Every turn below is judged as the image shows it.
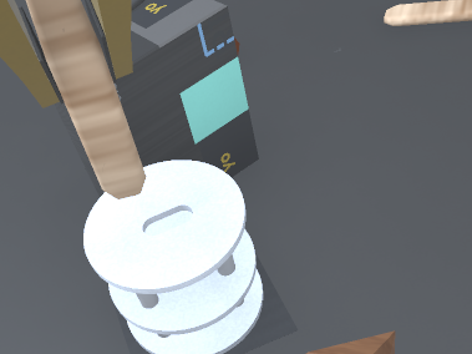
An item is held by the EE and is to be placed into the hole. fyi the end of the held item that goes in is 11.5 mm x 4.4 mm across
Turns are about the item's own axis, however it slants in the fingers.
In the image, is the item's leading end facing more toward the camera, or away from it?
Away
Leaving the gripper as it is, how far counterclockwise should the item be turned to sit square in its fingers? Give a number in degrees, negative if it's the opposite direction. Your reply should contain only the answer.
12
